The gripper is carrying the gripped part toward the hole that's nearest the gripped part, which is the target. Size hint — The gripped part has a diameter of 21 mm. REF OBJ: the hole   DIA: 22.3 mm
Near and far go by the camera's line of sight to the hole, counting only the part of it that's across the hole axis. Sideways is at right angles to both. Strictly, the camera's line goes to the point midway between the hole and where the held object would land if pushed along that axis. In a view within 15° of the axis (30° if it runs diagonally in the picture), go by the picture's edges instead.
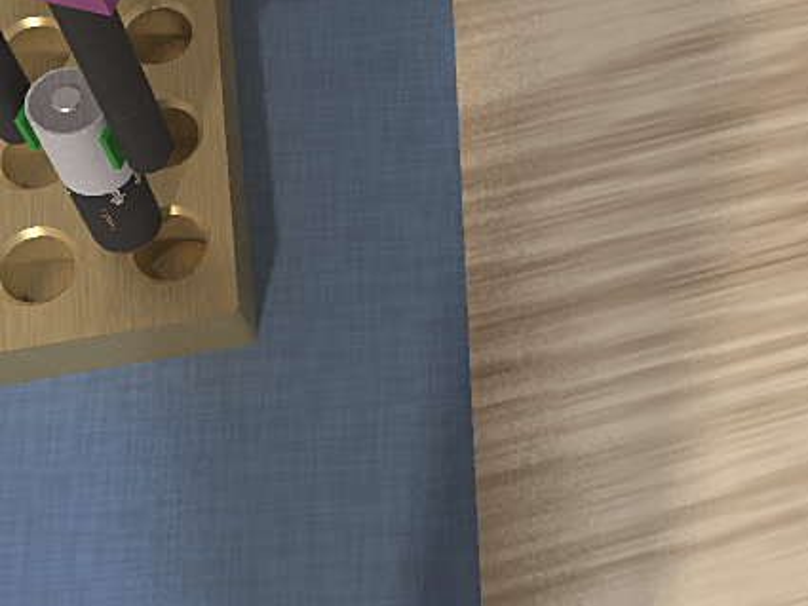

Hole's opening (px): (167,244)
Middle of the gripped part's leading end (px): (126,222)
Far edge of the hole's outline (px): (149,218)
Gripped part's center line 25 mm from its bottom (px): (107,183)
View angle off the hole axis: 31°
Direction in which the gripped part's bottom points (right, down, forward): [-0.10, 0.43, 0.90]
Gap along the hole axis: 4 mm
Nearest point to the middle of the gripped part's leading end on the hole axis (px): (163,238)
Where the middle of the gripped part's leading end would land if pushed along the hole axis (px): (130,229)
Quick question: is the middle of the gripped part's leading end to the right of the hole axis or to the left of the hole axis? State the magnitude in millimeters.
6 mm left
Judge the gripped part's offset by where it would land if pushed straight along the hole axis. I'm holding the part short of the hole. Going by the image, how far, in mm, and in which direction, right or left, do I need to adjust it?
6 mm, right
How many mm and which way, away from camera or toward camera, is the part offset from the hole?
11 mm away from the camera.
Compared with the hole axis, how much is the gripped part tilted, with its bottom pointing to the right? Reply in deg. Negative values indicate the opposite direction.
-4
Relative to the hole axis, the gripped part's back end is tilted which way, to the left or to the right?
Right
